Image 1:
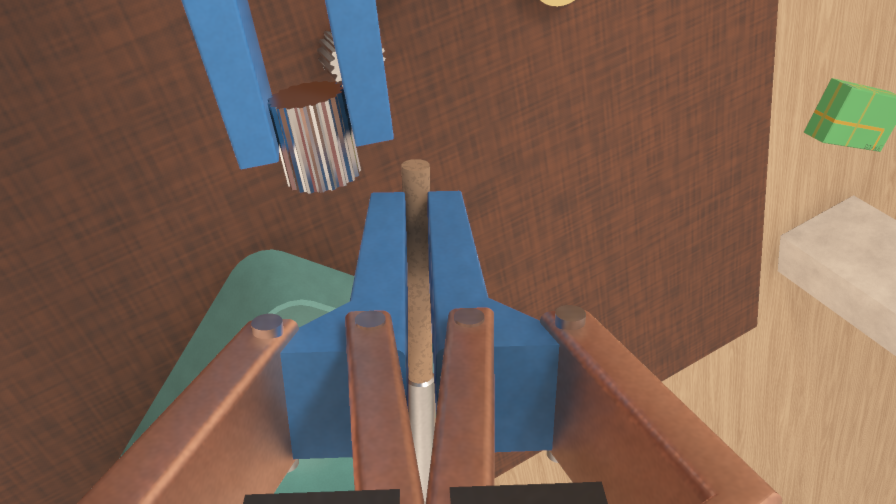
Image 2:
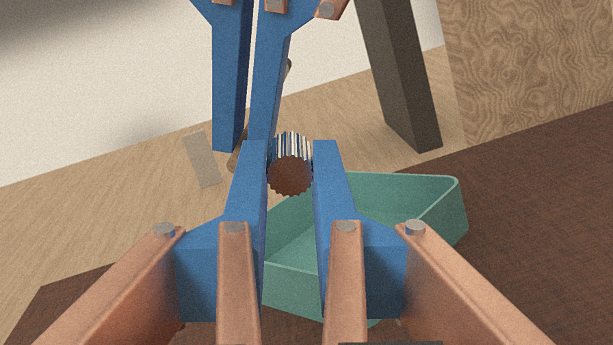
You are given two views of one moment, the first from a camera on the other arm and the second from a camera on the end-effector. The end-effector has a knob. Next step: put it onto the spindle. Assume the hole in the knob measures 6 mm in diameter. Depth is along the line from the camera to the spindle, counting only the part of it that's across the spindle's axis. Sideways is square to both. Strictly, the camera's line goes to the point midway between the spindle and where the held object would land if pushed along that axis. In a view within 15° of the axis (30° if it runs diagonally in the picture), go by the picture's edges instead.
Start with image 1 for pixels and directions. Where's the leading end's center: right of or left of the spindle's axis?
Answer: left
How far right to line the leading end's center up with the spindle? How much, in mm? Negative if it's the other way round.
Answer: +17.8
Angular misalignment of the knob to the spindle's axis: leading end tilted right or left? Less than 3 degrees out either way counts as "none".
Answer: right
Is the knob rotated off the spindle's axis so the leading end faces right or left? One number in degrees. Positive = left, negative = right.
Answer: -8
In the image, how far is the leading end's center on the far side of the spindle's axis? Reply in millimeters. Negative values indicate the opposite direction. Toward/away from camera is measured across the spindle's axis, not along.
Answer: -8.6
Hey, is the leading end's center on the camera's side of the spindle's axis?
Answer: yes
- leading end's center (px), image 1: (324, 176)
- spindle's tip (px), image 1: (415, 164)
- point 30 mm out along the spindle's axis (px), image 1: (412, 14)
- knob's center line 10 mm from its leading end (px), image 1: (312, 127)
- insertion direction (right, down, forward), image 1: [0.00, 0.87, 0.50]
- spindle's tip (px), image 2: (235, 166)
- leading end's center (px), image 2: (289, 151)
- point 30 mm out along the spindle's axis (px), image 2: (211, 213)
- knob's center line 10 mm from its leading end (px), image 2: (289, 166)
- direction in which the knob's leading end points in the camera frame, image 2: [-0.03, -0.47, 0.88]
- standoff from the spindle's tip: 2.2 mm
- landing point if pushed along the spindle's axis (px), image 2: (290, 148)
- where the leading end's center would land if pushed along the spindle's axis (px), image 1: (325, 187)
